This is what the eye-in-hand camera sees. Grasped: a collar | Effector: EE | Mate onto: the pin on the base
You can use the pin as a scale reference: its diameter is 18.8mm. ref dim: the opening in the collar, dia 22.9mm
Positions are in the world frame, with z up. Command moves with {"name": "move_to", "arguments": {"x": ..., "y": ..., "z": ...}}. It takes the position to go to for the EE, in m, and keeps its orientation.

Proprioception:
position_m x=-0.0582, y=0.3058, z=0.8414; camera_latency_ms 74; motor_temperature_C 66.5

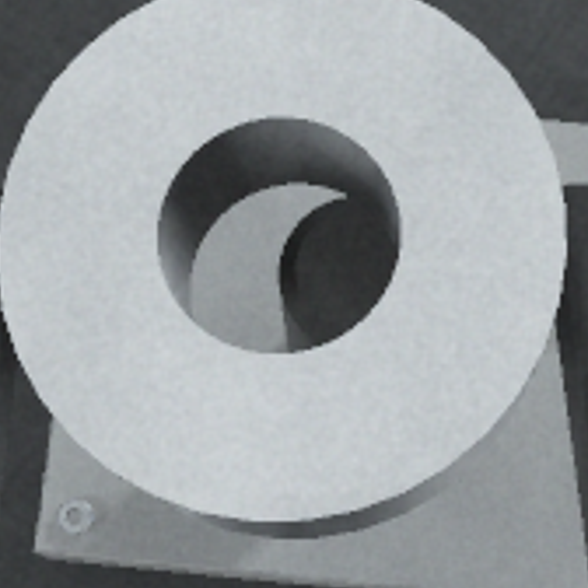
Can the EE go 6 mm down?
{"name": "move_to", "arguments": {"x": -0.0582, "y": 0.3058, "z": 0.8354}}
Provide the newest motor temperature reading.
66.5 C
